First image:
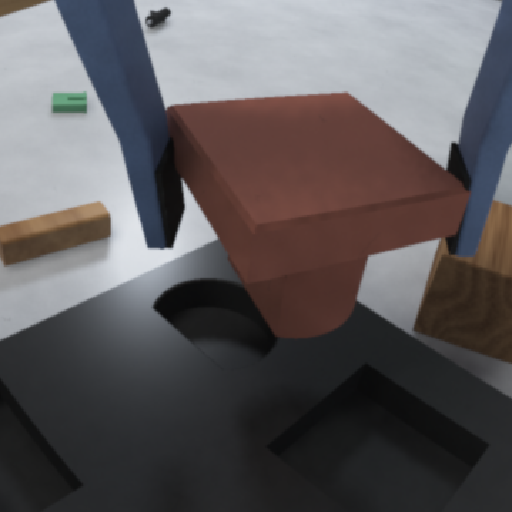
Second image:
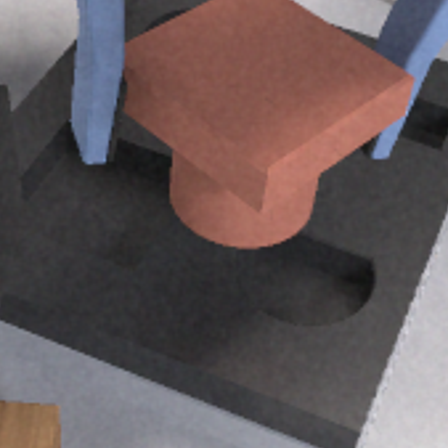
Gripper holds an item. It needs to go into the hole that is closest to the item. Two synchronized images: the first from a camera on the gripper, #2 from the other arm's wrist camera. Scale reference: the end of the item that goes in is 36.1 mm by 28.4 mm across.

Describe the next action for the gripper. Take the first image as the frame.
Roll the item 21 degrees counterclockwise, as seen from its rear end. Move the item 18 mm left and 8 mm away from the camera. Then push it straight in.
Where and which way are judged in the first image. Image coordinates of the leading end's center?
(286, 286)
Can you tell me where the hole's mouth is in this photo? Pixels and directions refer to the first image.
(215, 320)
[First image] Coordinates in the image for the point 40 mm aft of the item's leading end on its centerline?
(311, 150)
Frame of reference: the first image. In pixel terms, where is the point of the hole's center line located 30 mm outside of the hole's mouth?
(225, 238)
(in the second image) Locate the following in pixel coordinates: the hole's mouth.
(304, 267)
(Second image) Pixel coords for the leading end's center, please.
(241, 194)
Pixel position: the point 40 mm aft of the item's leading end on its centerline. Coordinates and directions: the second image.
(260, 69)
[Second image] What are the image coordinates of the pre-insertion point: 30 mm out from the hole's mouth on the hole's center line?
(320, 189)
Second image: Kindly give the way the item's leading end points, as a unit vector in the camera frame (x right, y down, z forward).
[-0.13, 0.71, 0.69]
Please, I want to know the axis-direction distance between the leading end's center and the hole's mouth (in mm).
24 mm
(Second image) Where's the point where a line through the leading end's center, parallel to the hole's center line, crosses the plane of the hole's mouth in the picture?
(233, 255)
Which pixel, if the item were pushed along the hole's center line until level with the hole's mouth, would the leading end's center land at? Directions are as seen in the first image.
(273, 349)
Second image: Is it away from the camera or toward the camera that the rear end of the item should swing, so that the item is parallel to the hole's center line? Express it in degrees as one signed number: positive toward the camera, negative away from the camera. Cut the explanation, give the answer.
2
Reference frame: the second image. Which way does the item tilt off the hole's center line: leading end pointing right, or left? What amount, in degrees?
Left, 1 degree
